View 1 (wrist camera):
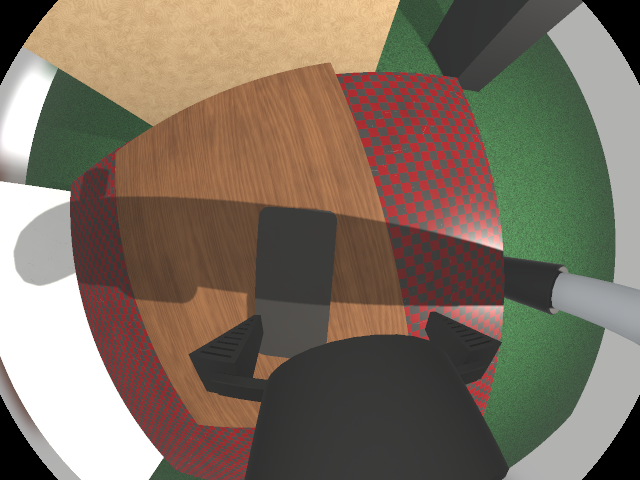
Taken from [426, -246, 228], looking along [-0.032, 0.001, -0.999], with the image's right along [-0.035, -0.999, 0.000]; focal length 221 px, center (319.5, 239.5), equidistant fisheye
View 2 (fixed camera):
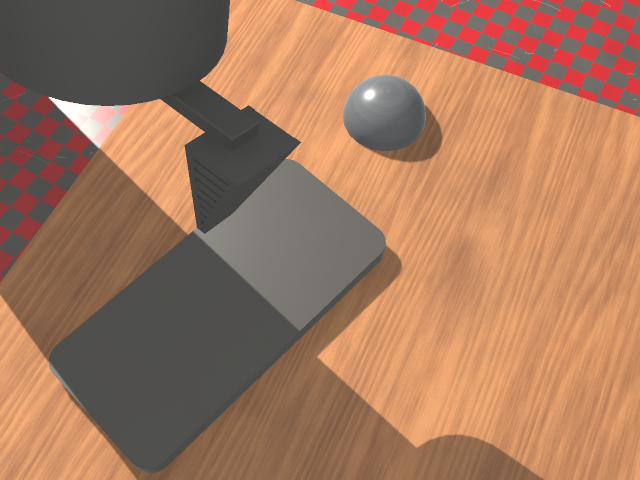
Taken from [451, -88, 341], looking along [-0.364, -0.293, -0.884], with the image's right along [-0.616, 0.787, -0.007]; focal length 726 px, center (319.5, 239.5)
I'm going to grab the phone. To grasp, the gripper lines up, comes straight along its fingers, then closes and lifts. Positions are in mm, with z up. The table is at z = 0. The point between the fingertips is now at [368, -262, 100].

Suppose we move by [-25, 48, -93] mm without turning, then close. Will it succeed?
Yes.
